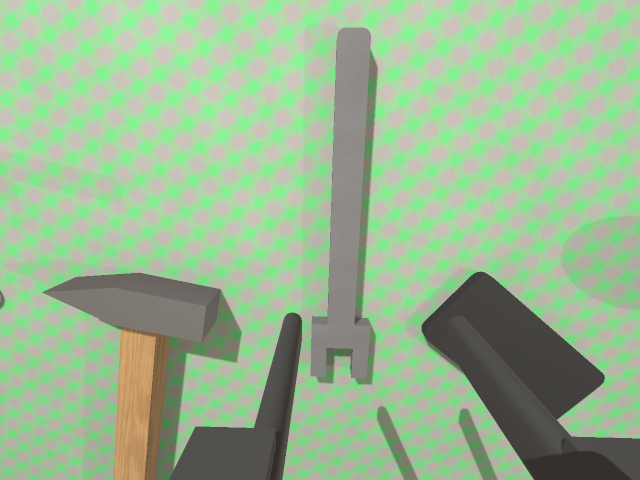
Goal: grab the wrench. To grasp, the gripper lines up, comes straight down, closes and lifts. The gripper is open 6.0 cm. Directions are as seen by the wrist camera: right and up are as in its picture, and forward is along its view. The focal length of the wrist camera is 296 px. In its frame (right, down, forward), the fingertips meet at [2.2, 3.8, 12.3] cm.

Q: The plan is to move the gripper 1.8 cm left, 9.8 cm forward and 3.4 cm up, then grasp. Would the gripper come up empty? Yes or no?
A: No
